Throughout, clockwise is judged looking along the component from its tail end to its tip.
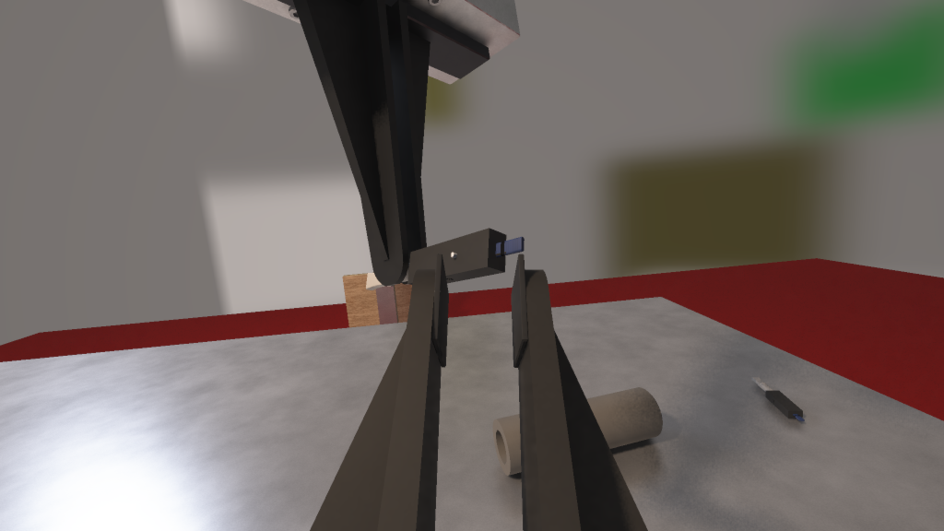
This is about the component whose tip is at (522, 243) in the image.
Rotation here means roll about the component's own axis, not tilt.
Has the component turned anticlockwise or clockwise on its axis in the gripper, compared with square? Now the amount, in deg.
15 degrees anticlockwise

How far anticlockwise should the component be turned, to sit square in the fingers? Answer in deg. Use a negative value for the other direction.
-15
